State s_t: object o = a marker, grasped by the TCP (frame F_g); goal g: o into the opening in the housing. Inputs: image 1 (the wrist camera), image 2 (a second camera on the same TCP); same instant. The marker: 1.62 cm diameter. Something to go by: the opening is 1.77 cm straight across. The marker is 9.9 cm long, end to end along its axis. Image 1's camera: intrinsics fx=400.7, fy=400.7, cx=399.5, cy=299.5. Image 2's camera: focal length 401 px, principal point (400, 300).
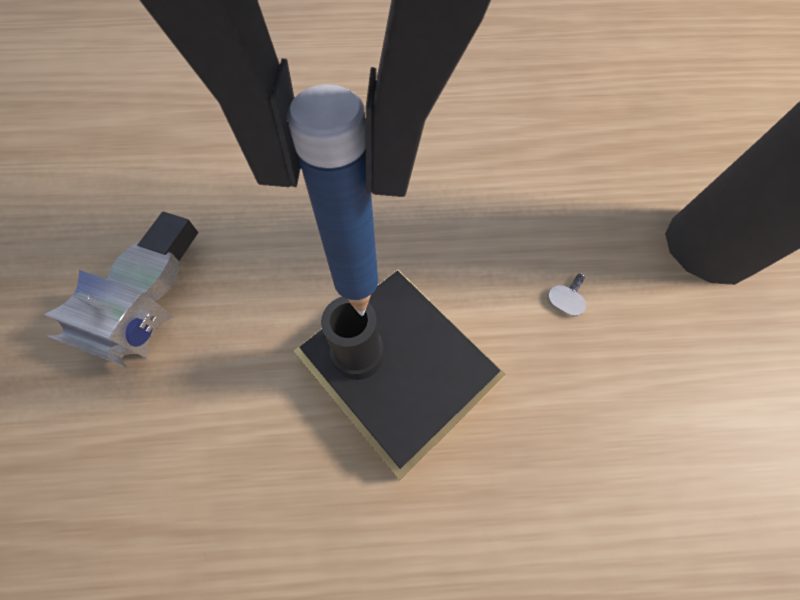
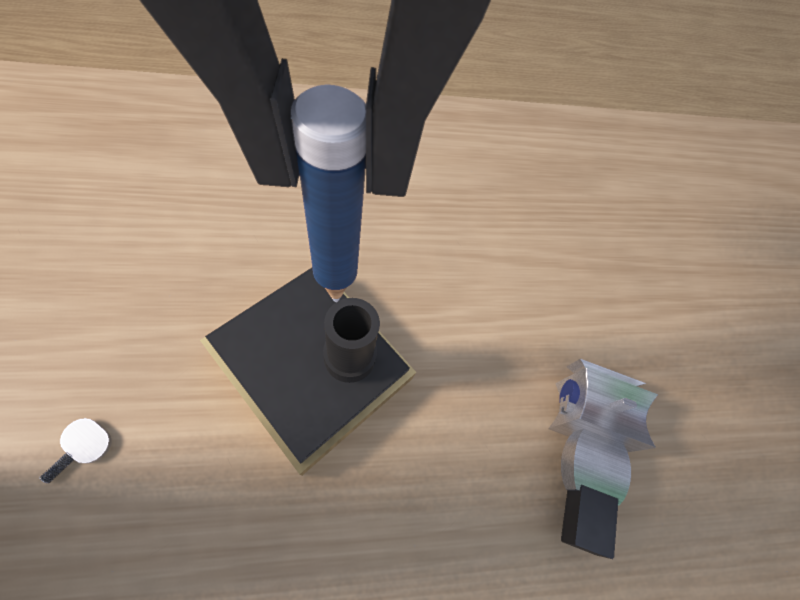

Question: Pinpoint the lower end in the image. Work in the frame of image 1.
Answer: (361, 313)

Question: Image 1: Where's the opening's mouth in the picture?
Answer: (348, 320)

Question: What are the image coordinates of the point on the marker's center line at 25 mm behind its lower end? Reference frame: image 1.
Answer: (356, 284)

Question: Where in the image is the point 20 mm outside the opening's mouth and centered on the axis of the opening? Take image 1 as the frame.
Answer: (343, 301)

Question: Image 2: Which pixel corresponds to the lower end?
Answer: (336, 300)

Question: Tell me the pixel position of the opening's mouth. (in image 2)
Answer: (352, 322)

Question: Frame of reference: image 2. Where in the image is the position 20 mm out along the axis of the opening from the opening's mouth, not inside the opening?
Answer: (353, 304)

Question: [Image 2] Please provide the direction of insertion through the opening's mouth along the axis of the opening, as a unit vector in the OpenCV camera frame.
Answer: [-0.13, 0.43, 0.89]

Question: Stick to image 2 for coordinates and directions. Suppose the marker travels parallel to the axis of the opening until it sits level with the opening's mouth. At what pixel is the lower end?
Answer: (336, 314)

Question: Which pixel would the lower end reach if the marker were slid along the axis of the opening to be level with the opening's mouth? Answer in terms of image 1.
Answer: (364, 327)

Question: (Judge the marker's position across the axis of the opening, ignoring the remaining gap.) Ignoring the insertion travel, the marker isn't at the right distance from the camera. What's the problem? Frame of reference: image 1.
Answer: It's too close to the camera.

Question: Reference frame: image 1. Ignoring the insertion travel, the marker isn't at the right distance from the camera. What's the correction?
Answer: Move it farther from the camera.

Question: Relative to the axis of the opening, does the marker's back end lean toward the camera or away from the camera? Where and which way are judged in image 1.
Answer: Away

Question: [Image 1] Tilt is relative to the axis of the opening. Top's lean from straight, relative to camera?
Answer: 2° away from the camera.

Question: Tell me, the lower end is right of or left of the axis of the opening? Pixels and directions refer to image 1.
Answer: Right
